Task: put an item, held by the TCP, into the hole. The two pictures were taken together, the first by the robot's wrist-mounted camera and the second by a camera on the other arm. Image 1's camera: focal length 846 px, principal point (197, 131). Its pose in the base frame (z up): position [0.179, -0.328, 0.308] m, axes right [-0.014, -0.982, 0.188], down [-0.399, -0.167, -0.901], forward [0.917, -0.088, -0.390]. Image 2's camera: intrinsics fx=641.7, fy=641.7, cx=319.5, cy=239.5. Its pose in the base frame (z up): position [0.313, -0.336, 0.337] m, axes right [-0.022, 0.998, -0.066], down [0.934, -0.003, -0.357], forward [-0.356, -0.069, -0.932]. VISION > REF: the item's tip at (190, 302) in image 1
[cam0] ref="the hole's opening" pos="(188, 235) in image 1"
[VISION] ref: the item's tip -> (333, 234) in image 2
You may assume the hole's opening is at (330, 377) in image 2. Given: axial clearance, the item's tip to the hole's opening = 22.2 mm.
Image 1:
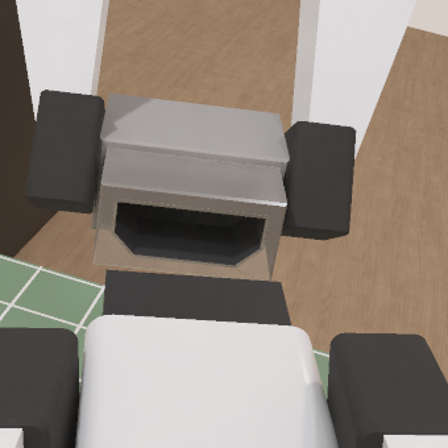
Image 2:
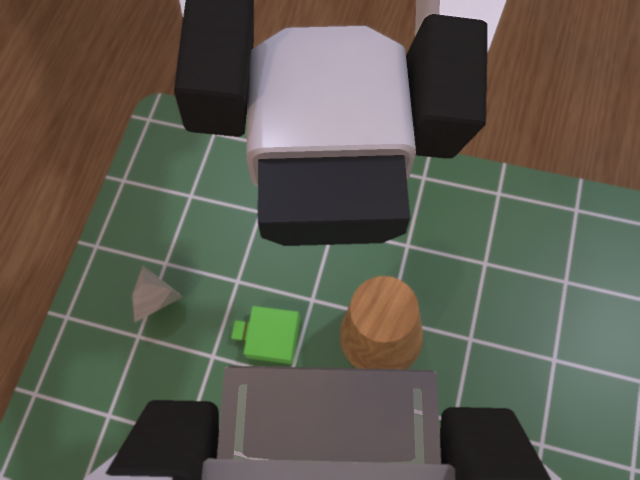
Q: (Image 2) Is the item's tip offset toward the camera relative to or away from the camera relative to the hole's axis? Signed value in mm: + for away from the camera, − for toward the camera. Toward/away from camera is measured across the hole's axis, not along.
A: -3.5
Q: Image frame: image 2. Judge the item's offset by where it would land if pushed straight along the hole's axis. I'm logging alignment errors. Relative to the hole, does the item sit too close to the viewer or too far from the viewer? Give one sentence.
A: It sits too close to the viewer.
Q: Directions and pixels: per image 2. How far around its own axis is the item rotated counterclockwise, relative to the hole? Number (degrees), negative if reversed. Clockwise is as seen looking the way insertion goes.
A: 0
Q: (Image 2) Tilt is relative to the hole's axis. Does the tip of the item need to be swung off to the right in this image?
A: No.
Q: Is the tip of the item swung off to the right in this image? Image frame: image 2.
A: Yes.
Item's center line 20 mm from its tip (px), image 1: (199, 411)
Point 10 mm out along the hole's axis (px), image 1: (188, 271)
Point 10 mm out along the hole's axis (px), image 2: (331, 313)
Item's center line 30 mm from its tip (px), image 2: (327, 80)
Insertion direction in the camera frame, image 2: [-0.02, 0.92, -0.39]
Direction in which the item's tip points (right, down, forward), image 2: [0.03, 0.92, -0.40]
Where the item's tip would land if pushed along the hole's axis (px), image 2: (331, 373)
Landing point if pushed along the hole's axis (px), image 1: (190, 217)
